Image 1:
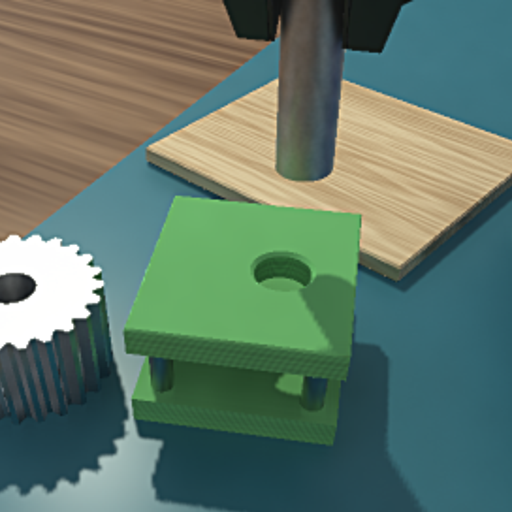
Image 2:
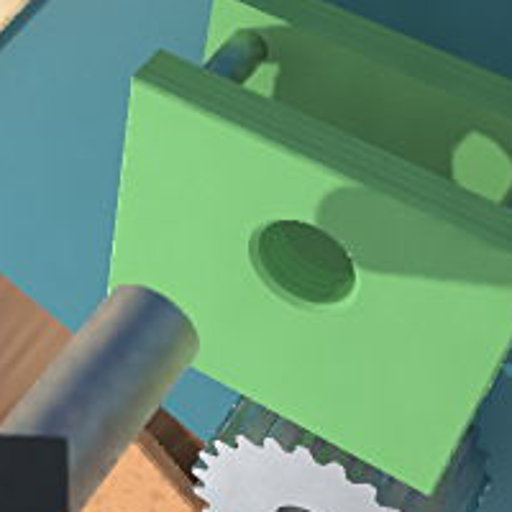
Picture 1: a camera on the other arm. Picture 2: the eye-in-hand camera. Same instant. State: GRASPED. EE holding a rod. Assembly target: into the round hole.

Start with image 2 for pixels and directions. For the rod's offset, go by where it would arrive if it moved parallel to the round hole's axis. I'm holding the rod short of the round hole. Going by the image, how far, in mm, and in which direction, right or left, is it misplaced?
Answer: 9.1 mm, left
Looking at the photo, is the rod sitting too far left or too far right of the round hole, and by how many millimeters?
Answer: Too far left, 9.1 mm
